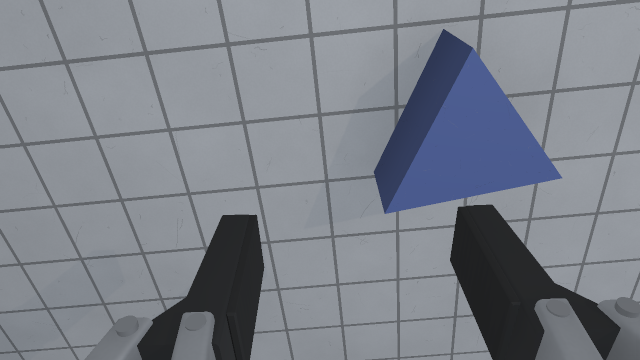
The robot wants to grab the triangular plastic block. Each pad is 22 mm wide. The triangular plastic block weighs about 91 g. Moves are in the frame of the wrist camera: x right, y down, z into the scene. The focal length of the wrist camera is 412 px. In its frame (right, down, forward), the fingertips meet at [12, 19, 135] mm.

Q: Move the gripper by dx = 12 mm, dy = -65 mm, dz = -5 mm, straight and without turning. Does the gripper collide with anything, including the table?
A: No.

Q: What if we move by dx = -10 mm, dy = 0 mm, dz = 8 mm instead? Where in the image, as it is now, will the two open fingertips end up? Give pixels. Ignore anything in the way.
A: [235, 238] and [416, 230]

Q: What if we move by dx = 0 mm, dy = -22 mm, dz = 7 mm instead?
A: [263, 174] and [446, 167]
